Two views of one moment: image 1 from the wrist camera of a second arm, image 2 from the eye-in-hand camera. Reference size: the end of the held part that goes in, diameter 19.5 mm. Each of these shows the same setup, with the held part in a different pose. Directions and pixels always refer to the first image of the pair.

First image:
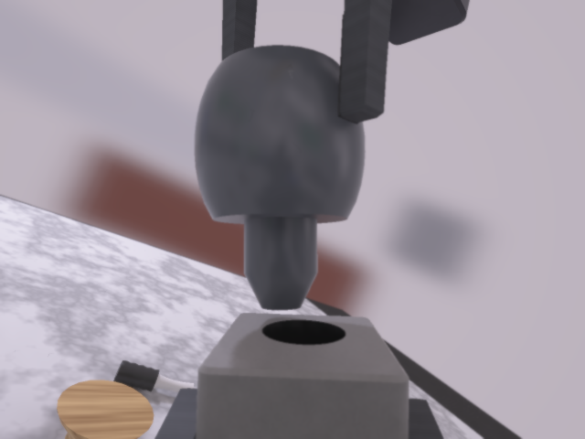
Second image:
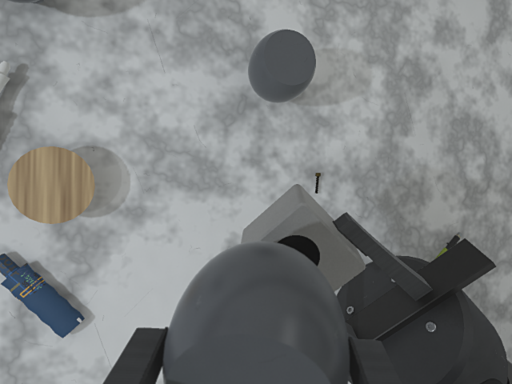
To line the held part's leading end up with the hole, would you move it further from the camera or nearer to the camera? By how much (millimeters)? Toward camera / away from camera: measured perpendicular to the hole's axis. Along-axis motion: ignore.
9.1 mm nearer

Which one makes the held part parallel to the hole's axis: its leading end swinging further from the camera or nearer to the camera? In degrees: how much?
4 degrees further
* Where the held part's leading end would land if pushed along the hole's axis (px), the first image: (280, 319)

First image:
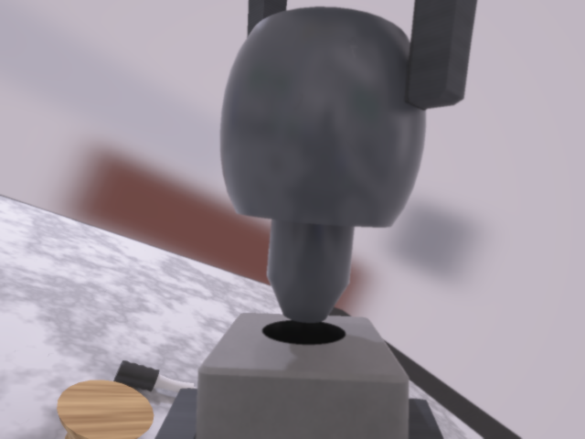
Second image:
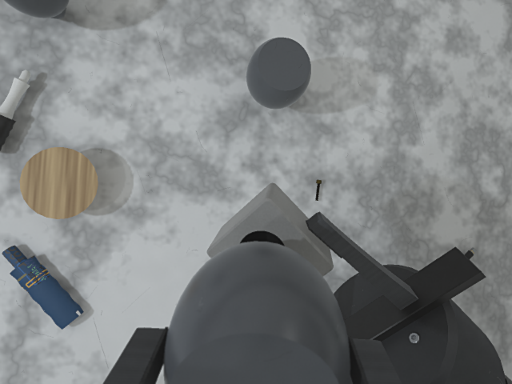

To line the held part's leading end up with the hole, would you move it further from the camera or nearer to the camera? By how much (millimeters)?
0.1 mm nearer

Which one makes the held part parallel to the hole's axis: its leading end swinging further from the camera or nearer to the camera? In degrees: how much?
4 degrees nearer
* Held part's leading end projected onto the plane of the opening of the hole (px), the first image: (304, 330)

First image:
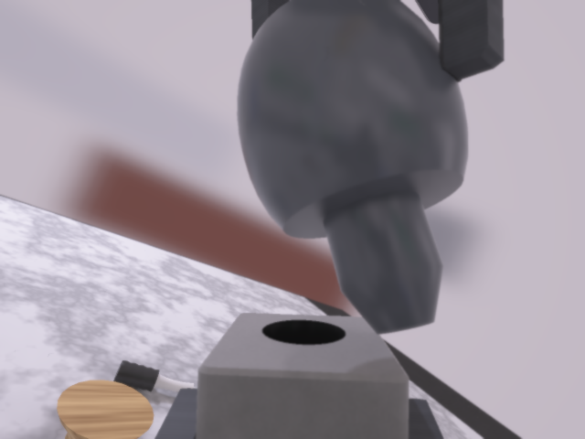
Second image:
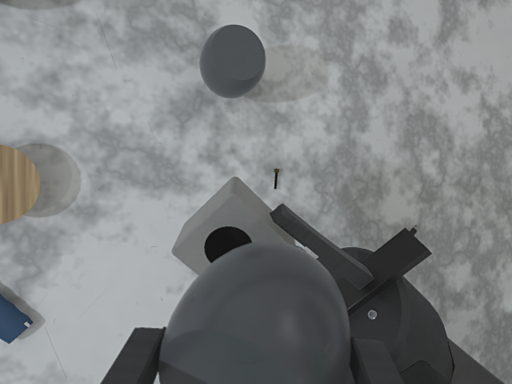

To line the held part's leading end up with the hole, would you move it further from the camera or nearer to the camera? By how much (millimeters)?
16.2 mm further

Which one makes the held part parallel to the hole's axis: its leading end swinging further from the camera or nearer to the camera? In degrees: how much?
13 degrees further
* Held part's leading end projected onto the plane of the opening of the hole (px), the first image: (404, 365)

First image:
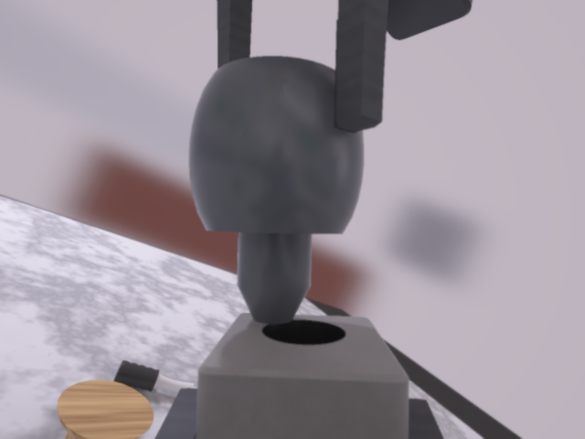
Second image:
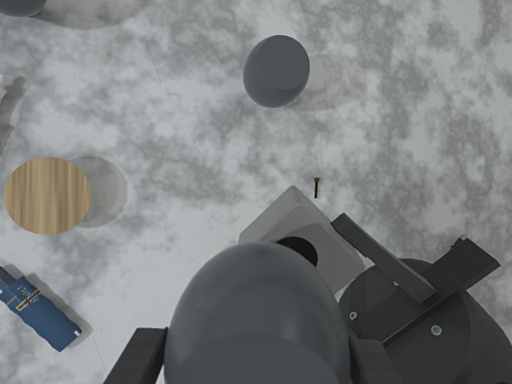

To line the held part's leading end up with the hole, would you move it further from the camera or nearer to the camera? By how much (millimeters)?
9.8 mm nearer

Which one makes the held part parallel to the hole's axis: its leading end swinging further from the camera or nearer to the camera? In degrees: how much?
0 degrees
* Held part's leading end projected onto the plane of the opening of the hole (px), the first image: (273, 319)

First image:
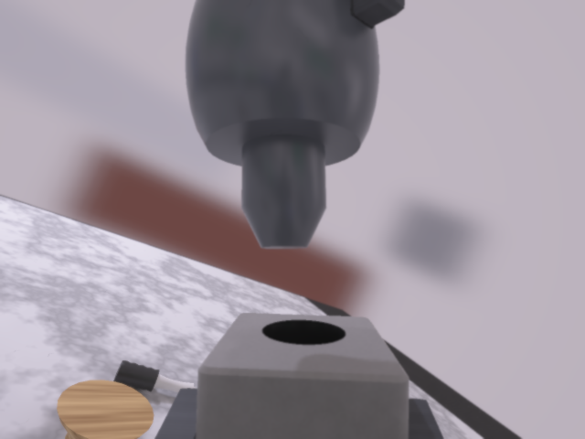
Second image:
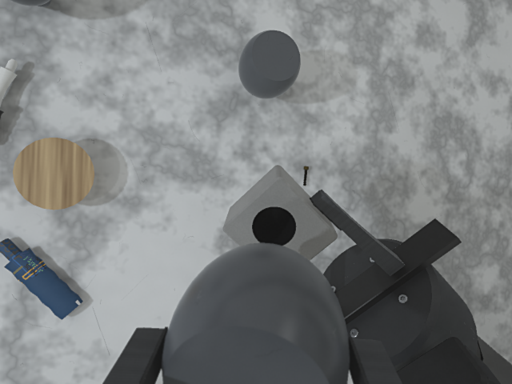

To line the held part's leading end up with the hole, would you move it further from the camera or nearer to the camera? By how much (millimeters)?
4.2 mm further

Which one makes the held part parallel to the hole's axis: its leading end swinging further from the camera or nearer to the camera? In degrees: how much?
7 degrees further
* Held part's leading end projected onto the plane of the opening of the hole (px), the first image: (281, 335)
